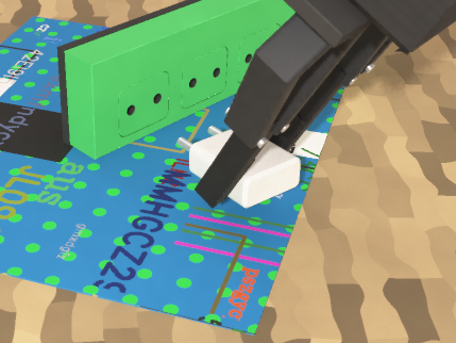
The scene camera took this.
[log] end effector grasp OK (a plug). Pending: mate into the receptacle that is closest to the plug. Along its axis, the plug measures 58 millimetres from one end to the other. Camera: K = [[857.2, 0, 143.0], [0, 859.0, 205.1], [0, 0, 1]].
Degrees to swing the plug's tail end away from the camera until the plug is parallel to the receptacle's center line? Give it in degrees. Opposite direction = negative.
7
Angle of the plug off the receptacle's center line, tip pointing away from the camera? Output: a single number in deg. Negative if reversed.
7
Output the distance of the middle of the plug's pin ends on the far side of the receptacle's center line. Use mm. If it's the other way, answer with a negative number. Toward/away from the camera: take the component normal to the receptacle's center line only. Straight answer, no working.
-7.8
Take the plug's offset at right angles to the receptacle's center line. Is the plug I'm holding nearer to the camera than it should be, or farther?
It's nearer than it should be.
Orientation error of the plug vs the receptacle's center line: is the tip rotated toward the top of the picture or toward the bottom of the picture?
Up
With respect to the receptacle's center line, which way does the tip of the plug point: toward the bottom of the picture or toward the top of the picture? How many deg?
Up, 3°
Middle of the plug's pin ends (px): (195, 135)
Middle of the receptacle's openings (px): (144, 104)
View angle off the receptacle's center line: 49°
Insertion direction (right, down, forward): [-0.67, -0.43, 0.61]
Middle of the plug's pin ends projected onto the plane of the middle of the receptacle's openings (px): (134, 102)
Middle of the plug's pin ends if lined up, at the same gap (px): (205, 136)
